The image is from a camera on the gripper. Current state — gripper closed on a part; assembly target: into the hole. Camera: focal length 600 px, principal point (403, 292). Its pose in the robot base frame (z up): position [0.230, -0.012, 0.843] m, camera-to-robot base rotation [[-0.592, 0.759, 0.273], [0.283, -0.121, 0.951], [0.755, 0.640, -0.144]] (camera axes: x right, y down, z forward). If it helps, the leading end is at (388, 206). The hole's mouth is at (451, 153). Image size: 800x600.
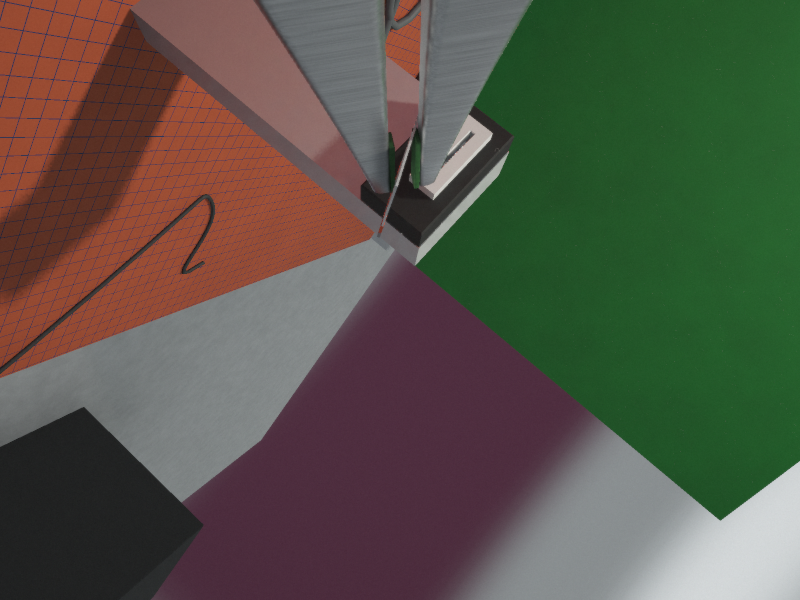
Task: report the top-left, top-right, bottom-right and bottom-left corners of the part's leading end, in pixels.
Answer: (396, 175), (399, 176), (379, 237), (376, 236)
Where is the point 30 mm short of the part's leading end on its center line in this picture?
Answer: (403, 163)
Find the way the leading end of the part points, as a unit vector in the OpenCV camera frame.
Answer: [-0.15, 0.21, 0.97]
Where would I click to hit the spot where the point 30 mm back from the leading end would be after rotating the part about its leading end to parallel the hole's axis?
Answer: (392, 155)
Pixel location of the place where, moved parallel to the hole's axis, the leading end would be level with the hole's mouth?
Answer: (387, 216)
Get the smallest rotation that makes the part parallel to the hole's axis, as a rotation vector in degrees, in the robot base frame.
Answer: [6, -3, 0]
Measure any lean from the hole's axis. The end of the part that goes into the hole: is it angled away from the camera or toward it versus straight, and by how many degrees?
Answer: Away from the camera, 3°
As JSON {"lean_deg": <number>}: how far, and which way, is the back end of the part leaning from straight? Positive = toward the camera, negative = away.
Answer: {"lean_deg": 3}
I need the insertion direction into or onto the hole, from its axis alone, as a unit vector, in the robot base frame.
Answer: [0.51, 0.86, 0.00]
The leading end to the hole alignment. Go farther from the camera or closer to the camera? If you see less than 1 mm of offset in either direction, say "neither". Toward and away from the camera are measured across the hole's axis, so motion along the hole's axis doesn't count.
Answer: Farther
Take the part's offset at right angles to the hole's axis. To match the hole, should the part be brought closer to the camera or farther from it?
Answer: Farther
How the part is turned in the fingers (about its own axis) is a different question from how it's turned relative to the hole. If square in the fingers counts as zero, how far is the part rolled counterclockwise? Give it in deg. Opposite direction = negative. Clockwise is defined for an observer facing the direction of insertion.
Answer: -28
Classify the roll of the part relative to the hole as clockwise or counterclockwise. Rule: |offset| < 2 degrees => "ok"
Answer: Counterclockwise
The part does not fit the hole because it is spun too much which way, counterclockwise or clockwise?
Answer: counterclockwise
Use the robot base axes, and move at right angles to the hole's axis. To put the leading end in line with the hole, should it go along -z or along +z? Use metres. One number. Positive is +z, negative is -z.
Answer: +0.0008
